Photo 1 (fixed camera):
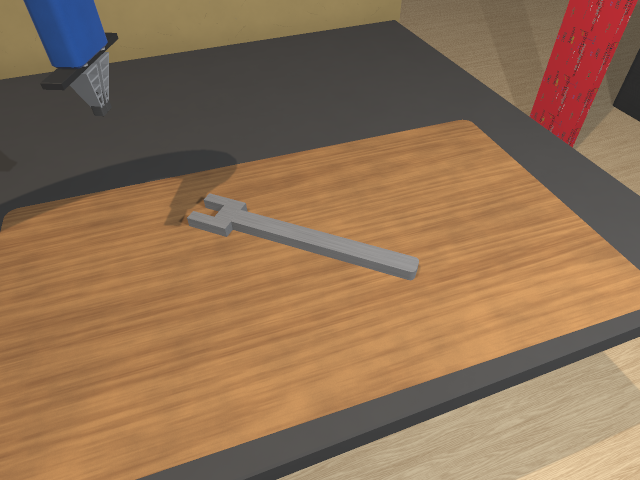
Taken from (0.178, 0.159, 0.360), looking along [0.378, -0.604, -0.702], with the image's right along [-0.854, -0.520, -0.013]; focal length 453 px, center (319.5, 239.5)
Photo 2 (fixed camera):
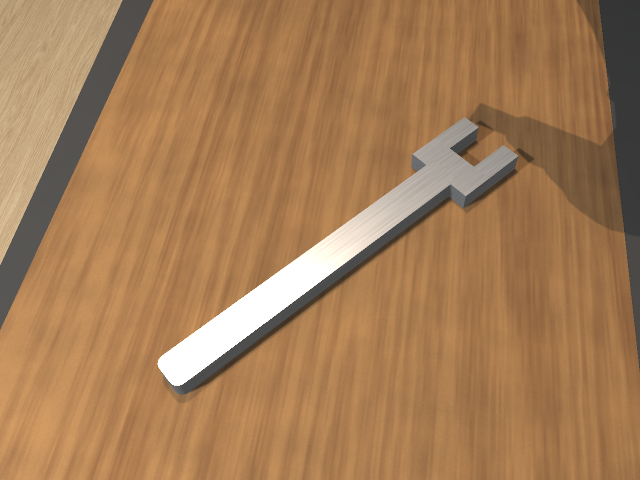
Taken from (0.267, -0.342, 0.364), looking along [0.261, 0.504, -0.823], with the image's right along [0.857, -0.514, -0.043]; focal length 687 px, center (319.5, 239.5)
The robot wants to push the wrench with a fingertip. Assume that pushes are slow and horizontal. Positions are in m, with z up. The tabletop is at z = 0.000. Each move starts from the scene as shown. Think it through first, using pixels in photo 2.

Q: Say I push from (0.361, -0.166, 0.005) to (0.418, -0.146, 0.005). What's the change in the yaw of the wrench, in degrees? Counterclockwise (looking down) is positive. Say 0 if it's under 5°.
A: Center of mass: (359, 238)
Path: (329, 304) to (389, 239)
Looking along the push, its line passes 0.015 m right of the center of mass.
The fingertip meets that side 80° from head-on, so it slides along it, and the force ends up near the center of mass.
Answer: 0

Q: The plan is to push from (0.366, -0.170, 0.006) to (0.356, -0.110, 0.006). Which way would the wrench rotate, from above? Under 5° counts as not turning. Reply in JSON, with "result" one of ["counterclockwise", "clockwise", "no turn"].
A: Center of mass: (359, 238)
Path: (340, 305) to (276, 242)
Looking along the push, its line passes 0.041 m left of the center of mass.
Pushing on the left turns it clockwise.
Answer: {"result": "clockwise"}

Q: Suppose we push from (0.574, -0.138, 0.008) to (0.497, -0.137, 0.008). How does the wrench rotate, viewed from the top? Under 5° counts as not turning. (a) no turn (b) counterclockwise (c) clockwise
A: Center of mass: (359, 238)
Path: (570, 129) to (481, 175)
The line of the push goes through the center of mass.
That leaves almost no lever to turn it.
Answer: a
